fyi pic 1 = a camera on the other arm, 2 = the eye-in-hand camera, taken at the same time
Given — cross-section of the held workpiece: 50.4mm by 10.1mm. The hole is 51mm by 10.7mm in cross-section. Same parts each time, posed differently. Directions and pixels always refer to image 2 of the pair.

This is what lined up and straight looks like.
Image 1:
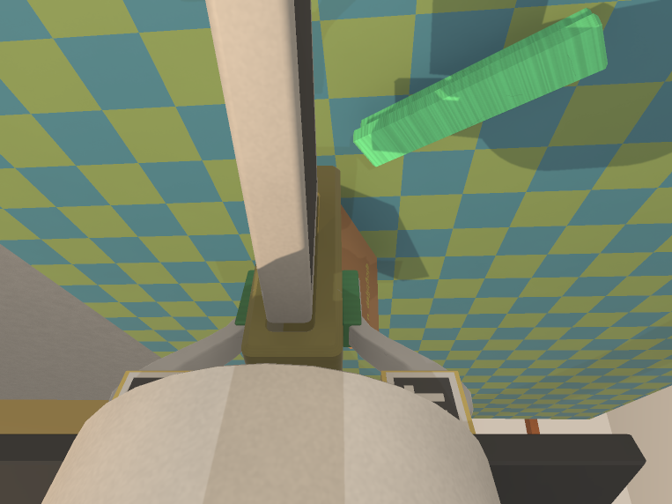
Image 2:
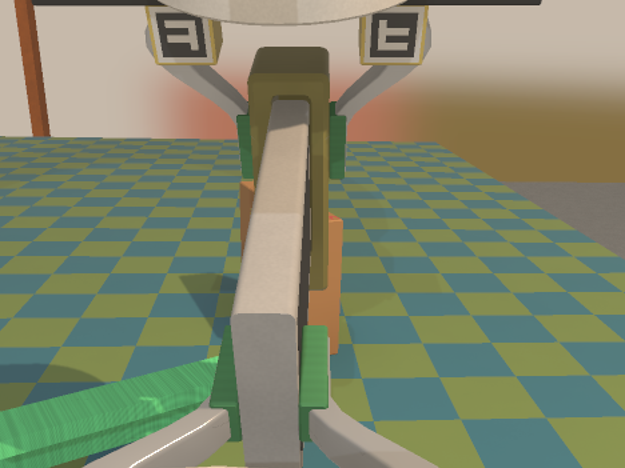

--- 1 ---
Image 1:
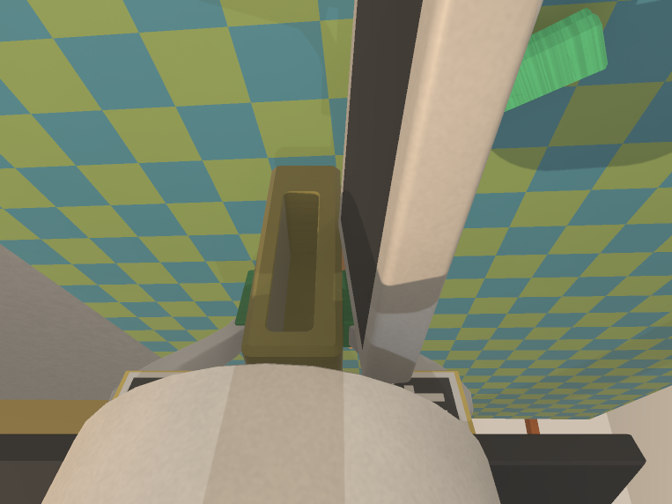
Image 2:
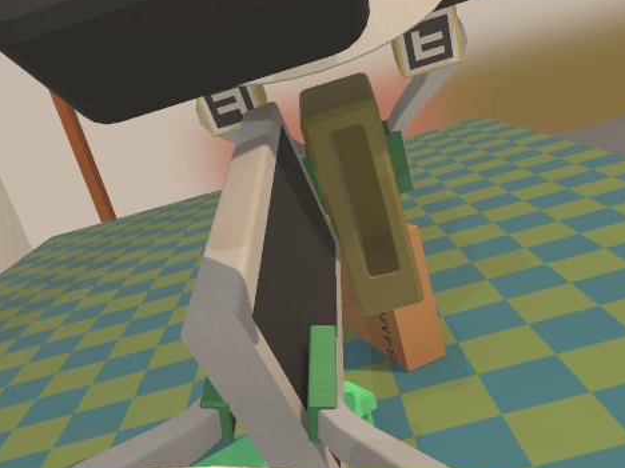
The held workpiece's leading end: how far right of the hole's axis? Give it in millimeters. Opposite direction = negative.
-20.5
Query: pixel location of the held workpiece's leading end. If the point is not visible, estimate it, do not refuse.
[294, 184]

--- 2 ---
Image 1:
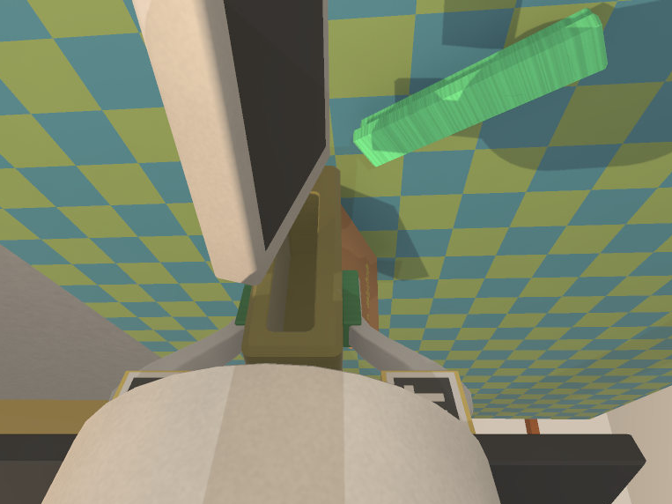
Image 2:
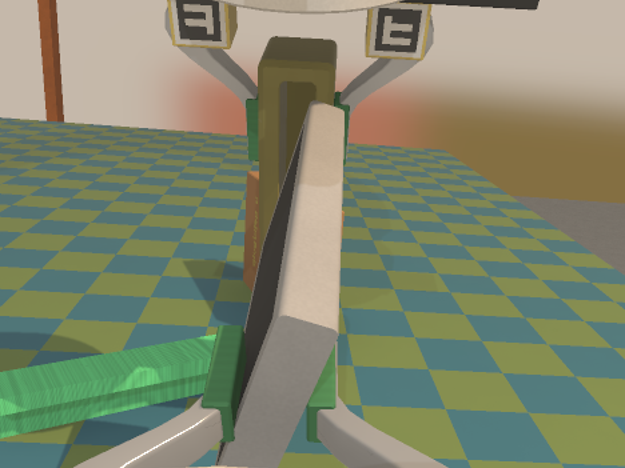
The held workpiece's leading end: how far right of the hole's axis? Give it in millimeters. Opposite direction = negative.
2.5
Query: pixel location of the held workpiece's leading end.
[300, 184]

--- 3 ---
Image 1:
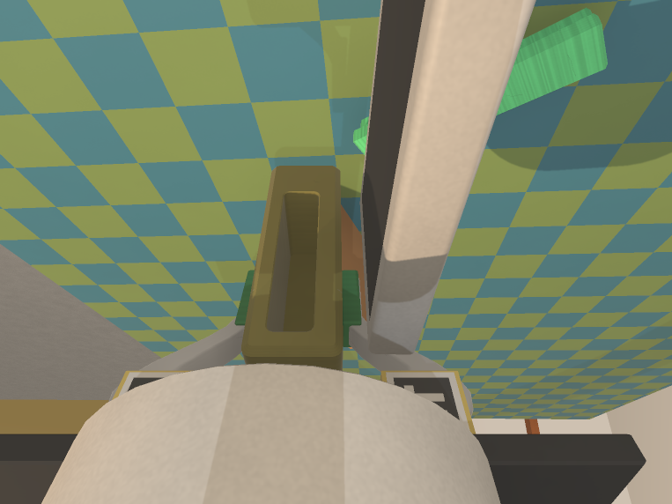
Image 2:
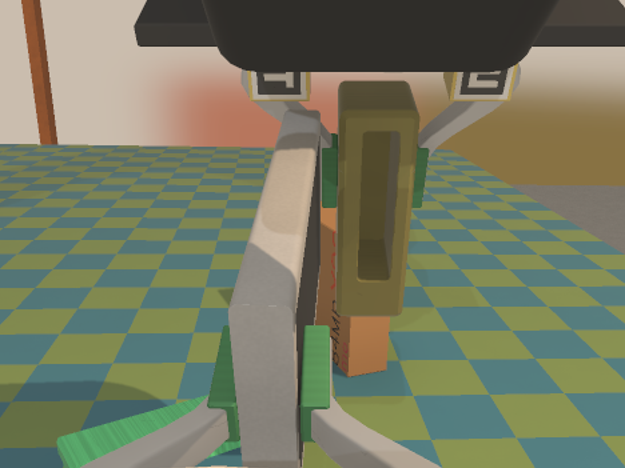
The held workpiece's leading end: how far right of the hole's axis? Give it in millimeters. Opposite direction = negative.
-22.0
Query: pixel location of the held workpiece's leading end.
[303, 194]

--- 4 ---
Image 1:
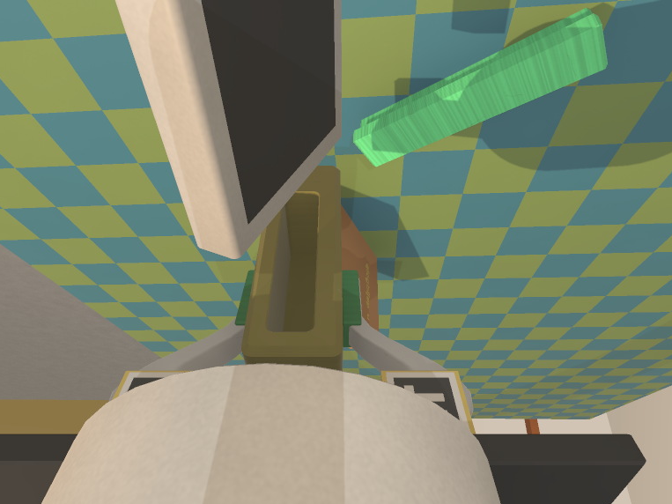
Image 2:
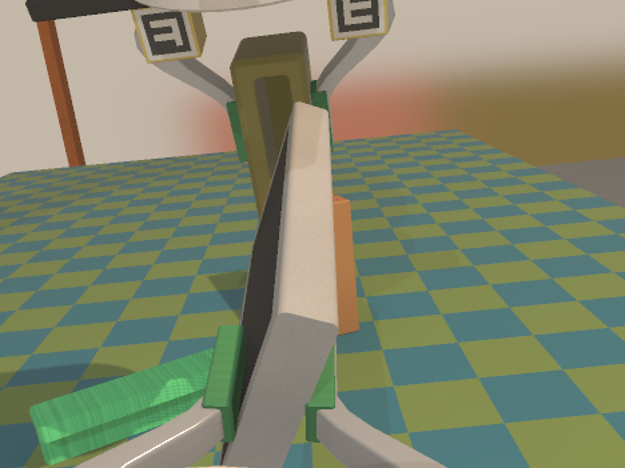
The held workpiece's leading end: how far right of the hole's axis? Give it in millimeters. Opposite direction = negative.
2.5
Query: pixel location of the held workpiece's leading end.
[287, 186]
